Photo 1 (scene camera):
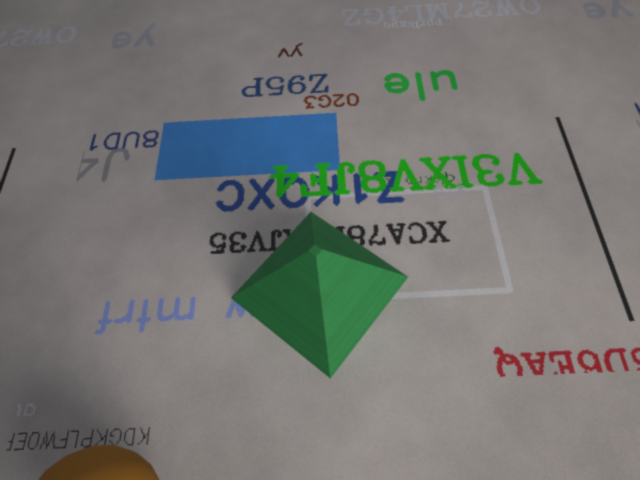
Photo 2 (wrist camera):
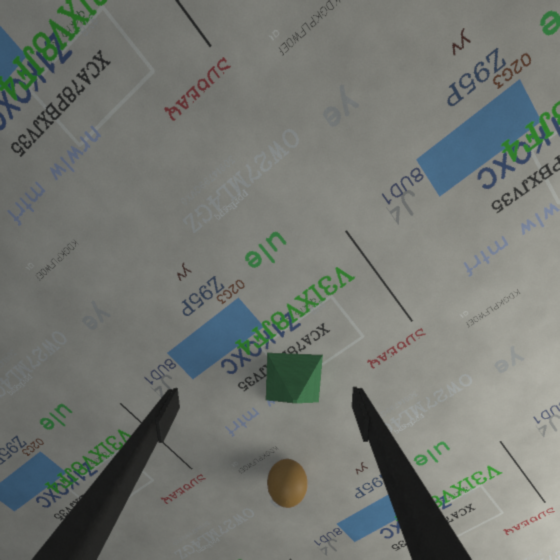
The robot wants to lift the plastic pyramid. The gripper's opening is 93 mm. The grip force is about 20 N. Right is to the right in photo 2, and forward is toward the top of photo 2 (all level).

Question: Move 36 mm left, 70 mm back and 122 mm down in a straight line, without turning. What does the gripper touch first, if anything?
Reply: The plastic pyramid
